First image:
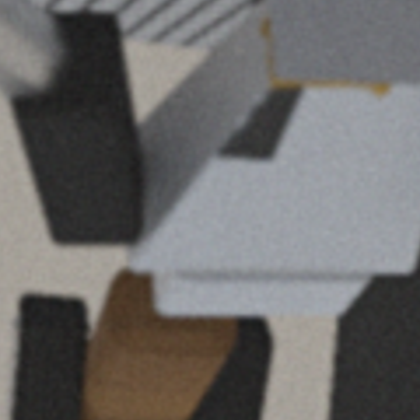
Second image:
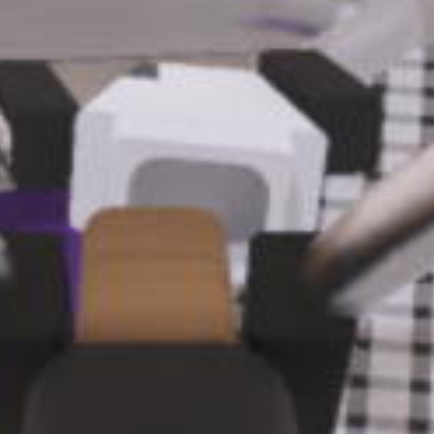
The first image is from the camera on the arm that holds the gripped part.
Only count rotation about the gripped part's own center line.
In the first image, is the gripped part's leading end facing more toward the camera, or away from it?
Away

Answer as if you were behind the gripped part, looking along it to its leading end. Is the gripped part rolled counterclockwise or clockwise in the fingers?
Counterclockwise

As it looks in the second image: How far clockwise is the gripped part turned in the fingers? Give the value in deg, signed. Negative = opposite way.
+4

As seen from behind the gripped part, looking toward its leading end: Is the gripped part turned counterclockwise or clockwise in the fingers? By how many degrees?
4° counterclockwise

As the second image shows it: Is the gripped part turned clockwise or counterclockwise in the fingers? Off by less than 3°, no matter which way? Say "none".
Clockwise
